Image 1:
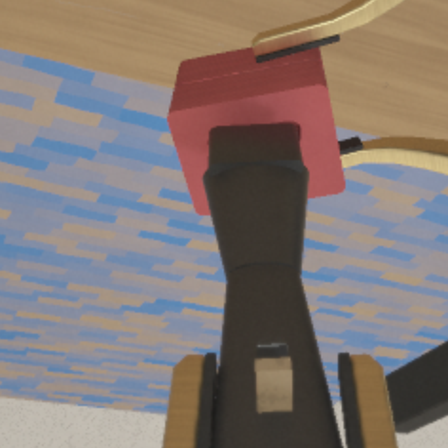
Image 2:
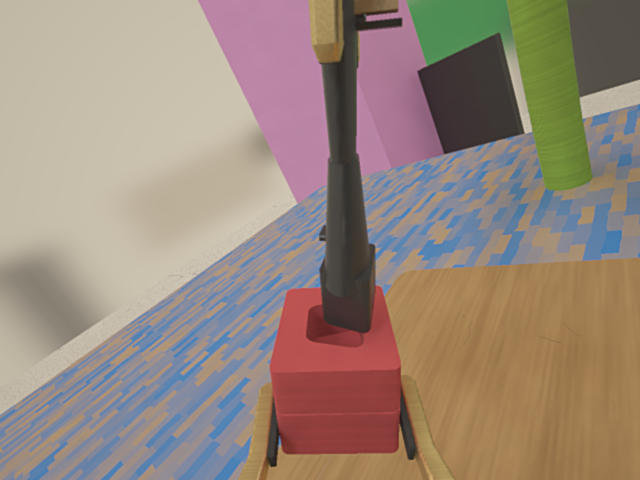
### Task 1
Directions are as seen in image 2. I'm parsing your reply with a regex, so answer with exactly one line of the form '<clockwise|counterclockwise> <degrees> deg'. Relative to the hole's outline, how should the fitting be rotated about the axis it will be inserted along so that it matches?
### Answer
counterclockwise 10 deg
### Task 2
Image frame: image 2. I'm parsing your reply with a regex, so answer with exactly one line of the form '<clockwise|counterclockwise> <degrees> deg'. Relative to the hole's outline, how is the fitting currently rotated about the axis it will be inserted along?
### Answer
clockwise 10 deg
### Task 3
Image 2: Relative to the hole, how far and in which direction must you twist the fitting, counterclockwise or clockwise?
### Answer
Twist it 10° counterclockwise.
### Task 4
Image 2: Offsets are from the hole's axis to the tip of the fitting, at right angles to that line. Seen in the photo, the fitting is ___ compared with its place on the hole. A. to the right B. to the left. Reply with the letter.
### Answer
A
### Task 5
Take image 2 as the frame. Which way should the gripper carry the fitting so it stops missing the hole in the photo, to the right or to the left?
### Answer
It should carry it to the left.
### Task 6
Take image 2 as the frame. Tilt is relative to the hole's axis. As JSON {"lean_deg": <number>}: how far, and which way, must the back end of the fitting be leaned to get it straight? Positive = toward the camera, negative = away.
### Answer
{"lean_deg": -3}
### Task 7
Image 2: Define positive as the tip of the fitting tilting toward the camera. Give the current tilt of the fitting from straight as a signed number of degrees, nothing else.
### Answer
-3
